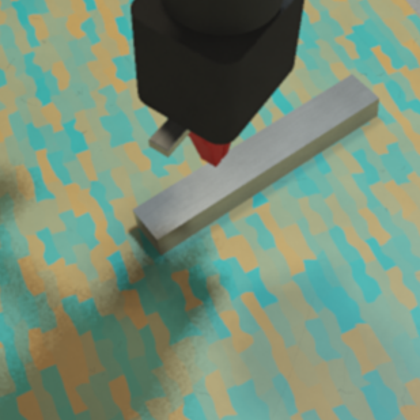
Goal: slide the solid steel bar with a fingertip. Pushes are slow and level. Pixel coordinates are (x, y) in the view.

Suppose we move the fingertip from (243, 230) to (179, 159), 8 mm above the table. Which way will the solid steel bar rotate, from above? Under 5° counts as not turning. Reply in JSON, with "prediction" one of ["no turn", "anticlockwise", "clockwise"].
{"prediction": "clockwise"}
